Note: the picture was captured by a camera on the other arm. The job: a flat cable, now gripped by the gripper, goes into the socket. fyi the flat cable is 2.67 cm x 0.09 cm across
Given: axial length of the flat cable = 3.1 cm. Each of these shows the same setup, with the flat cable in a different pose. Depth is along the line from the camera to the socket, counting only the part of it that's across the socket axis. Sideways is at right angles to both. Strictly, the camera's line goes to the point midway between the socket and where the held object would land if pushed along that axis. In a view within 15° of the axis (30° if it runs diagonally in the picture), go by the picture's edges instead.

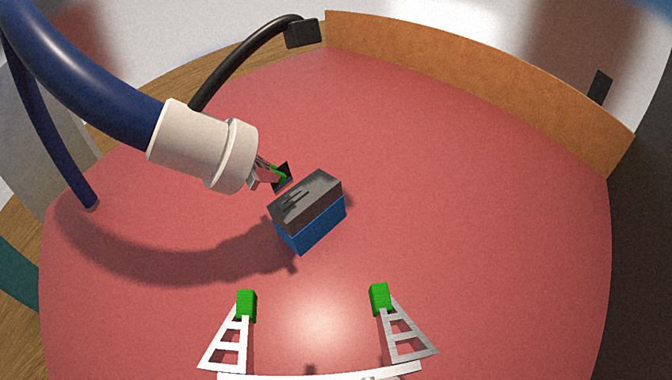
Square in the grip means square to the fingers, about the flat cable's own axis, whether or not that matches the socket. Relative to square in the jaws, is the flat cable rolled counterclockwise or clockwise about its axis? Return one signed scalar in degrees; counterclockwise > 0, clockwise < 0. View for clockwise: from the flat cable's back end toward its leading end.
15
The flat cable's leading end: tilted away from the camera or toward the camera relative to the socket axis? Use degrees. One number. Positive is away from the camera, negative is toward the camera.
4
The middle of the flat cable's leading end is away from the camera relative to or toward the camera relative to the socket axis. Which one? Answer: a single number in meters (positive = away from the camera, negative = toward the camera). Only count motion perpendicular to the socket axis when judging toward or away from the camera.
-0.0022
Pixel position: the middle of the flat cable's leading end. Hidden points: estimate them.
(284, 188)
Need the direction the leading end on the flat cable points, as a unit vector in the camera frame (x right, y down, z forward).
[0.10, 0.66, 0.75]
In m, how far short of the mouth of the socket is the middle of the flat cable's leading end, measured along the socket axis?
0.0186 m

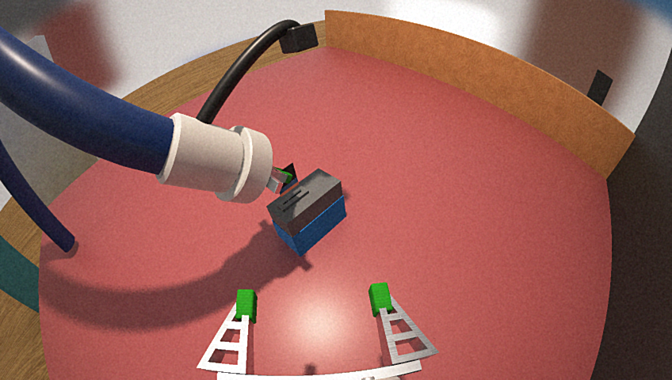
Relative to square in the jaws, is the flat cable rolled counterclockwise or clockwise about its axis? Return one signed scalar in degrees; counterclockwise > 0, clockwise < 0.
0
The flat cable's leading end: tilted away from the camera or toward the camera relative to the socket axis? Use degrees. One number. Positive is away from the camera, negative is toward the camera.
0
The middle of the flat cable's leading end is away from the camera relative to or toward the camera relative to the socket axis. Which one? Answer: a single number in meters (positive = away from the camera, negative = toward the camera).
0.0000
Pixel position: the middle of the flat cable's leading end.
(289, 190)
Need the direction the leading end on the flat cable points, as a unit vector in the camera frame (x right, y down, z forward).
[0.10, 0.71, 0.70]
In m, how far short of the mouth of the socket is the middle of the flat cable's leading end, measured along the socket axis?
0.0118 m
